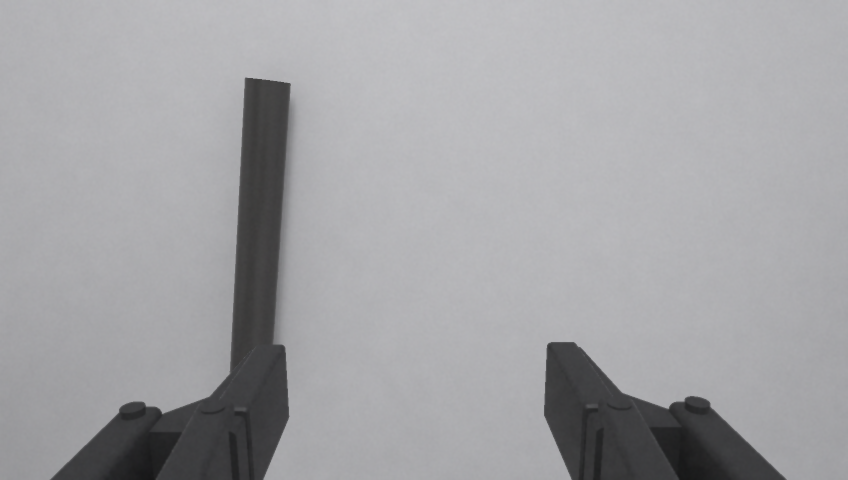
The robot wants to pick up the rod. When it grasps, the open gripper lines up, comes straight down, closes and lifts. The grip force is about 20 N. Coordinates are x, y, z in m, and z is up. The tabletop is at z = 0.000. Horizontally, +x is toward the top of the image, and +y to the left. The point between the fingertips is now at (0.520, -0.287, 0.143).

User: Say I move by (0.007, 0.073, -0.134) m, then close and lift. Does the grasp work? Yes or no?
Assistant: Yes

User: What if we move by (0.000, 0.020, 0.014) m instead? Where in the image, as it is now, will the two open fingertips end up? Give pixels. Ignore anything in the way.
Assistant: (189, 409) and (472, 406)

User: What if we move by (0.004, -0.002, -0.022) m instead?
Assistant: (311, 334) and (535, 332)
